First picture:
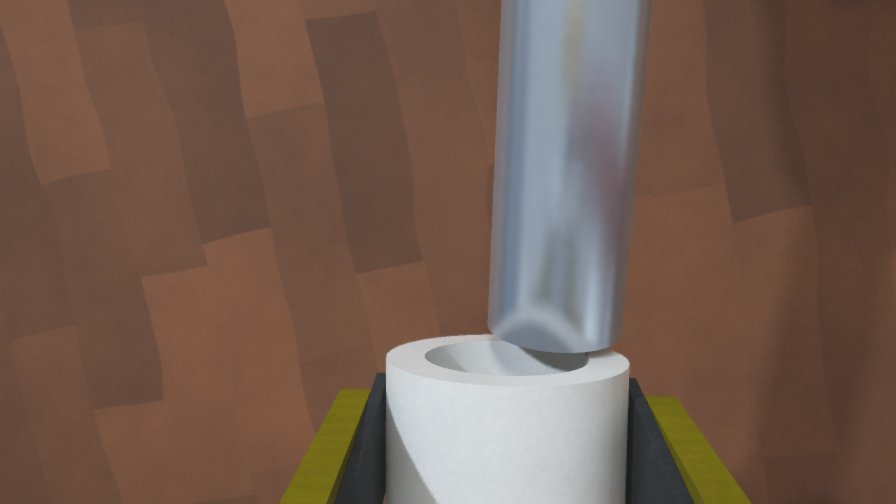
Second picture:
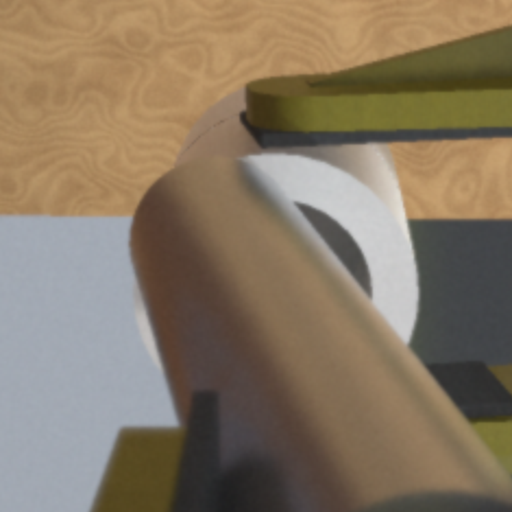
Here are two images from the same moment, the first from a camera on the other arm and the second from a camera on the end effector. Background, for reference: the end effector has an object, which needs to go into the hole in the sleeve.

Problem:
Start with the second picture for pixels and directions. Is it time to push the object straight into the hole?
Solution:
Not yet. Swing the object's tail end 10° to the left and 3° further from the camera, pivoting on its tip. Move the object 0.009 m to the right and 0.006 m further from the camera. Then guide it straight in.
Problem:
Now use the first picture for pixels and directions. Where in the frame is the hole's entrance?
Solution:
(506, 356)
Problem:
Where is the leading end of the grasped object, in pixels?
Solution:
(553, 327)
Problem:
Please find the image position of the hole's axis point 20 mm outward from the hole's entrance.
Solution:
(508, 224)
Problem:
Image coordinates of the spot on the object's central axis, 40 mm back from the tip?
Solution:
(571, 70)
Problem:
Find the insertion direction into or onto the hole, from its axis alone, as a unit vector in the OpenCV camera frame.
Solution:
[-0.01, 1.00, 0.07]
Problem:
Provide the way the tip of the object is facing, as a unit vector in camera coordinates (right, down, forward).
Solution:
[-0.03, 0.97, 0.26]
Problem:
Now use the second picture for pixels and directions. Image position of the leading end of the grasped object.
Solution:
(214, 240)
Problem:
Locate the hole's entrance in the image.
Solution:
(274, 293)
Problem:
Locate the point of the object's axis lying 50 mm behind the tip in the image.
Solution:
(279, 367)
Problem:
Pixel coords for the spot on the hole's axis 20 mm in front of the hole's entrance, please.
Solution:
(270, 345)
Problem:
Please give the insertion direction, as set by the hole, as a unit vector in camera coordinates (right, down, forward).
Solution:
[0.05, -0.21, 0.98]
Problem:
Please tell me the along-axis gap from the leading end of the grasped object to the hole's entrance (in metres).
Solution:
0.003 m
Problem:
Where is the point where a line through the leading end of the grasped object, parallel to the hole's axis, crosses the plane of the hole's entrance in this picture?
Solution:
(216, 233)
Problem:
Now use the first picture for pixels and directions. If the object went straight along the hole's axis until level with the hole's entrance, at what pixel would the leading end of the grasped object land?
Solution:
(553, 347)
